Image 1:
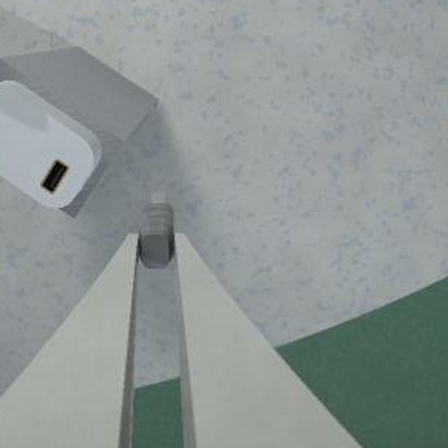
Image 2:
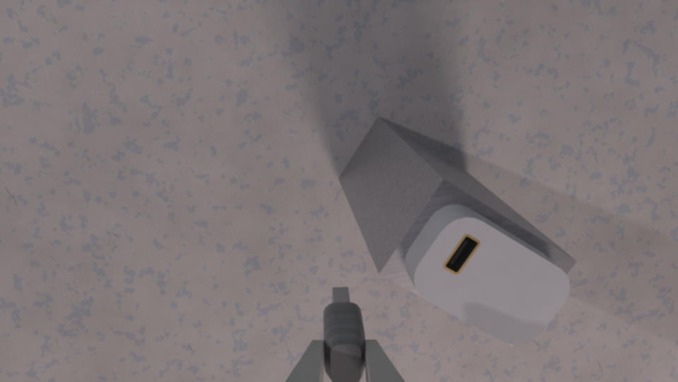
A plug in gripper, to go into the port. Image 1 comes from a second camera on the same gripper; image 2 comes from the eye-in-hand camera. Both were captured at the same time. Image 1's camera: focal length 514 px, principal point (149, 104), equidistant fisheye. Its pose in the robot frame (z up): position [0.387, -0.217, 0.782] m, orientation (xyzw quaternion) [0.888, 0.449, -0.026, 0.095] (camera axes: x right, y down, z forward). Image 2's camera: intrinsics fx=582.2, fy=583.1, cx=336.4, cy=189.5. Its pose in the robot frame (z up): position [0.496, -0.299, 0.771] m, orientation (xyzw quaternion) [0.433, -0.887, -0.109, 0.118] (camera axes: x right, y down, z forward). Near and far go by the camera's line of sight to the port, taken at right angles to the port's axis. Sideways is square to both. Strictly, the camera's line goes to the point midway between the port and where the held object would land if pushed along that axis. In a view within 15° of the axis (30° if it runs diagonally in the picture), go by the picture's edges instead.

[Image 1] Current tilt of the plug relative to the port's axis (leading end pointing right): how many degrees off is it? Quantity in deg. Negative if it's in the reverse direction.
-5
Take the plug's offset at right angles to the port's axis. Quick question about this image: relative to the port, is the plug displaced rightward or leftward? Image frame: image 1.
It's displaced rightward.
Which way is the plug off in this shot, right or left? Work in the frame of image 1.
It's off to the right.
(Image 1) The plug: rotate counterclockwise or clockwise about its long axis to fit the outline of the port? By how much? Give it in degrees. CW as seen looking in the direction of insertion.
clockwise, 33°
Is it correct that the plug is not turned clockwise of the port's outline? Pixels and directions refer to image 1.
Yes
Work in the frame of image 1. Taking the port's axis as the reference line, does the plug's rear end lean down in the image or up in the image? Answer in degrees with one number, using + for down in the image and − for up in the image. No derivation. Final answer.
3
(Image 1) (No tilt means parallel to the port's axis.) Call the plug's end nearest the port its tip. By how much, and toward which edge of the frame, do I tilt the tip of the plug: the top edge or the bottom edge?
3° toward the bottom edge
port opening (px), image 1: (54, 176)
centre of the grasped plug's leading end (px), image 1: (159, 209)
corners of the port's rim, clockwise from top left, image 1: (56, 160), (67, 167), (52, 192), (41, 185)
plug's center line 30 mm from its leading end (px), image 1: (155, 252)
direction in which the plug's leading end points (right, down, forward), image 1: [0.05, -0.19, 0.98]
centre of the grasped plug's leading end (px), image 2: (340, 306)
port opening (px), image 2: (461, 254)
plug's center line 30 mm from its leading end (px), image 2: (345, 365)
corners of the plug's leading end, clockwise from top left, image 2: (332, 286), (348, 286), (348, 325), (332, 326)
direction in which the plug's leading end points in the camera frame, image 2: [-0.04, -0.25, 0.97]
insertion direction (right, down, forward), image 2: [-0.12, -0.30, 0.95]
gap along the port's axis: 30.6 mm
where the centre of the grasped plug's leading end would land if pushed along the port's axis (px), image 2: (329, 261)
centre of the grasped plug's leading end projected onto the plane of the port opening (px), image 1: (168, 181)
